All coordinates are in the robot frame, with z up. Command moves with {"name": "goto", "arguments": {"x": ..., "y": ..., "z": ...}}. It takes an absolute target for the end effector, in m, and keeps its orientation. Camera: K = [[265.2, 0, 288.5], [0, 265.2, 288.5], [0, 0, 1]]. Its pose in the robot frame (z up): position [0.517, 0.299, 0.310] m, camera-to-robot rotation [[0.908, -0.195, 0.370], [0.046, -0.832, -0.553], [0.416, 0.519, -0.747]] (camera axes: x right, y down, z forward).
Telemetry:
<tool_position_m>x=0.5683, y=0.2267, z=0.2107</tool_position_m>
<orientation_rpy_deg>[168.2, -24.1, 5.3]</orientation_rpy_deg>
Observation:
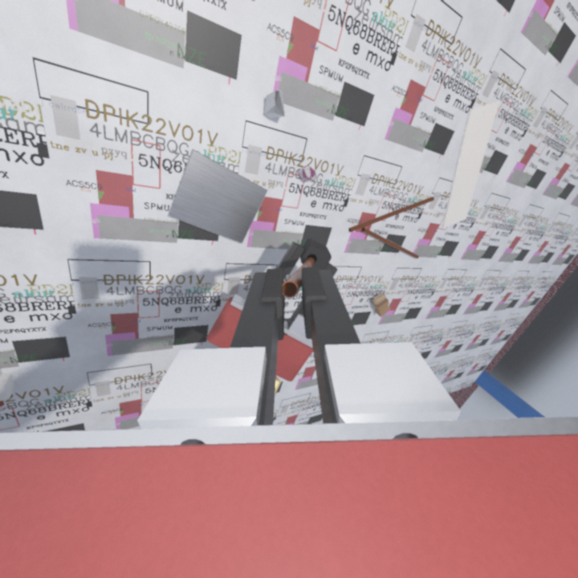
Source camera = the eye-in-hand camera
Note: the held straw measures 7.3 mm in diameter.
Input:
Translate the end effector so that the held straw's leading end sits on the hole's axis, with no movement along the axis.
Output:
{"name": "goto", "arguments": {"x": 0.5701, "y": 0.2257, "z": 0.2118}}
